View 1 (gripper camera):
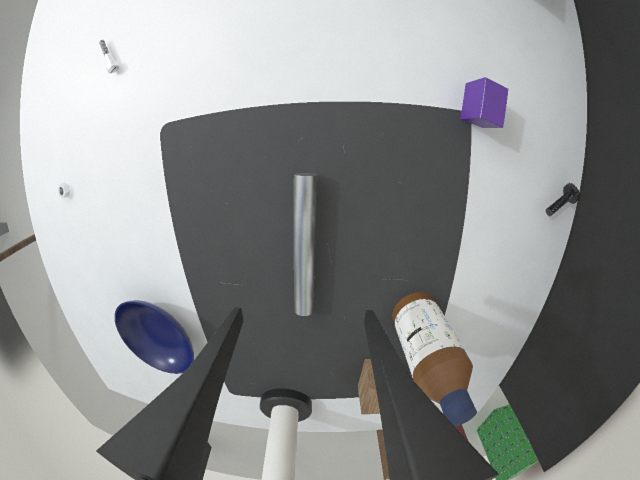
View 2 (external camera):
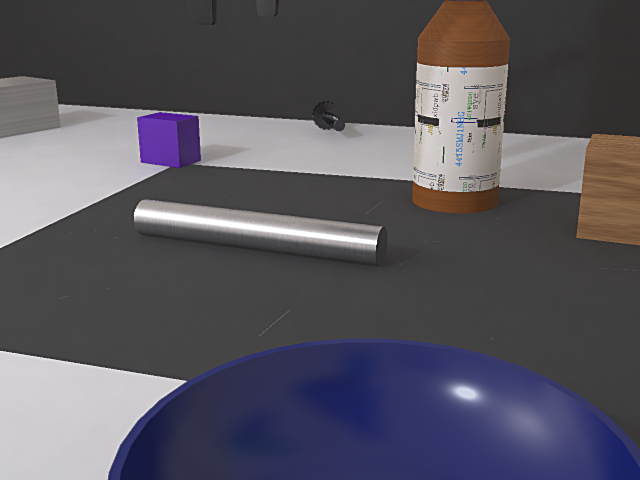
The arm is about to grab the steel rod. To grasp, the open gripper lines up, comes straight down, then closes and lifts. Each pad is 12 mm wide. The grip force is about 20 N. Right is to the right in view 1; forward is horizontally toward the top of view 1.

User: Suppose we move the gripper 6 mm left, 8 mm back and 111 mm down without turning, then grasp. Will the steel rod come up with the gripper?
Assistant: No

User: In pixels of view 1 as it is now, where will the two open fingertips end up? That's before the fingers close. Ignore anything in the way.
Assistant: (267, 252) and (341, 252)
